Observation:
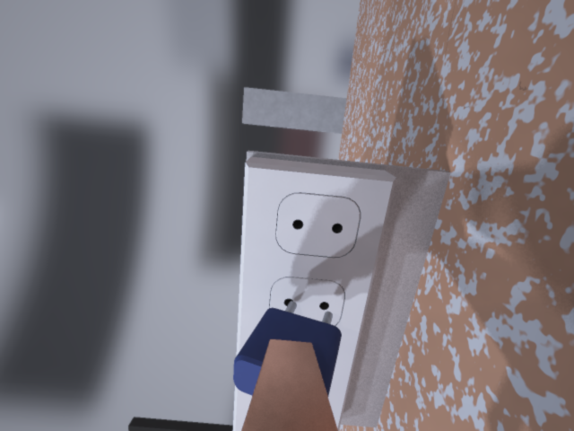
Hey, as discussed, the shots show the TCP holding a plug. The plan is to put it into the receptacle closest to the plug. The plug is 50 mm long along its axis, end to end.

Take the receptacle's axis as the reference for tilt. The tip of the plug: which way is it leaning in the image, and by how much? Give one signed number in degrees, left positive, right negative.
-17°
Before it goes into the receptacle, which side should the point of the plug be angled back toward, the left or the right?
It should be angled back toward the left.
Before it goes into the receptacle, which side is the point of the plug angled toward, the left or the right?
It's angled toward the right.
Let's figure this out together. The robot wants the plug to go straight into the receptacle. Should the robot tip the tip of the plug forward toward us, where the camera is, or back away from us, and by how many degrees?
Forward toward us, 3 degrees.
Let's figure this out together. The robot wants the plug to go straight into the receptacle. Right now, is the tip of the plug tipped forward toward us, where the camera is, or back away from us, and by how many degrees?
Back away from us, 3 degrees.
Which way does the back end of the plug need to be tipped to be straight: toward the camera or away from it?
The back end needs to be tipped away from the camera.
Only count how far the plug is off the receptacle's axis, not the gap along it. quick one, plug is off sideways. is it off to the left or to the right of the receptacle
to the right
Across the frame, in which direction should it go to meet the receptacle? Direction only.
left
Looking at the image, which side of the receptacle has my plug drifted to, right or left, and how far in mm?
Right, 2.0 mm
